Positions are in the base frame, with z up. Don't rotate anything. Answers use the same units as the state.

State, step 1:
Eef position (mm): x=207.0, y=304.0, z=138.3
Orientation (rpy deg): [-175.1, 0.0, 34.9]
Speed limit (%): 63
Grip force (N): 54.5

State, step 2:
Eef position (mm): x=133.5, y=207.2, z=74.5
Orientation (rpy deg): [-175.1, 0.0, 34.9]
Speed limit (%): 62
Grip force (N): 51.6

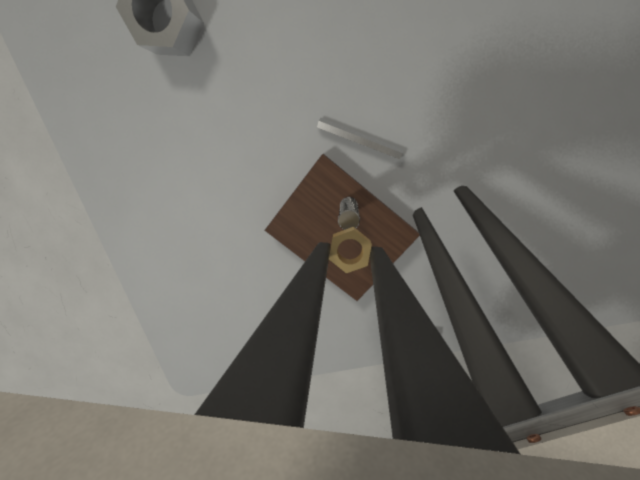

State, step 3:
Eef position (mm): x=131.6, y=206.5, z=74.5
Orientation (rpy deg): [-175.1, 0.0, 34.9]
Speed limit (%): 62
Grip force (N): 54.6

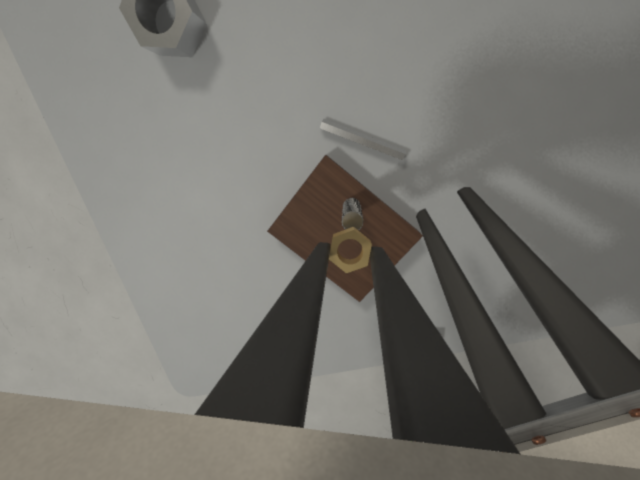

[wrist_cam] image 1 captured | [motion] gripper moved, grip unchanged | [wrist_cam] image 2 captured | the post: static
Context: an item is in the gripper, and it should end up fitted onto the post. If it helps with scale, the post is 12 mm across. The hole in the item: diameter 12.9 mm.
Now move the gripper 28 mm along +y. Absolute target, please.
x=131.6, y=234.5, z=74.5
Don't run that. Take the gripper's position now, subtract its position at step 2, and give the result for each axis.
x=-1.9, y=-0.7, z=0.0
